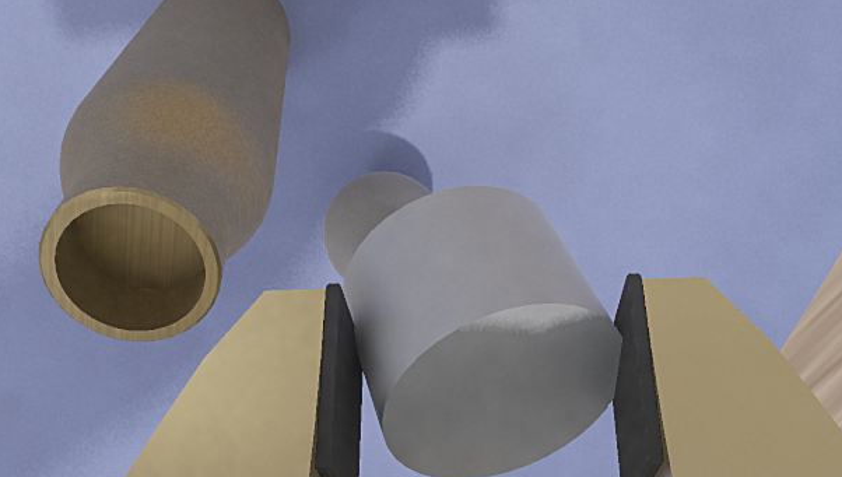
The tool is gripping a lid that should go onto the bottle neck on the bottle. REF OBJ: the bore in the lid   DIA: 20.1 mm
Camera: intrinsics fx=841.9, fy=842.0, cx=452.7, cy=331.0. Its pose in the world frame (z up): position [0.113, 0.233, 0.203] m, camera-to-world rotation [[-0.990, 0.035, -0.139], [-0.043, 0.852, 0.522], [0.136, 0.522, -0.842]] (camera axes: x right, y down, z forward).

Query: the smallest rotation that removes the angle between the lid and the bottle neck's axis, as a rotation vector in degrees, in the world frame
[13, 10, 0]
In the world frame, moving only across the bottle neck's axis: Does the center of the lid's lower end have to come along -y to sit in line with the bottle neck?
No
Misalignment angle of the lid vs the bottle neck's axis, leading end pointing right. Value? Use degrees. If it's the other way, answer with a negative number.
-11.5
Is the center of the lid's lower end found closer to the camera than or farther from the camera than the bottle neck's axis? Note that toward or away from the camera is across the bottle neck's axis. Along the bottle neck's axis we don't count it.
Closer
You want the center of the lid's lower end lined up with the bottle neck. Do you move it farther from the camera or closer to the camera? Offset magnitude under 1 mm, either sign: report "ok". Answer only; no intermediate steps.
Farther
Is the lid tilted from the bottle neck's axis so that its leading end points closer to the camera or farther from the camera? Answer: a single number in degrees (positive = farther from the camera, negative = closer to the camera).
-12.1
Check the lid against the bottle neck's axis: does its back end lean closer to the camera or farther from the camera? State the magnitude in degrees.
Farther, 12.1 degrees
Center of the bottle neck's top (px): x=131, y=270
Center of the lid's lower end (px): x=452, y=278
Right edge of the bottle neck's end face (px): x=221, y=276
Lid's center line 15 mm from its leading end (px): x=499, y=382
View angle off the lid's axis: 45.0 degrees
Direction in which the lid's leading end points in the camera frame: [-0.29, -0.69, 0.66]
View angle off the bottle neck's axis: 29.7 degrees
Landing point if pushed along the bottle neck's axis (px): x=440, y=238
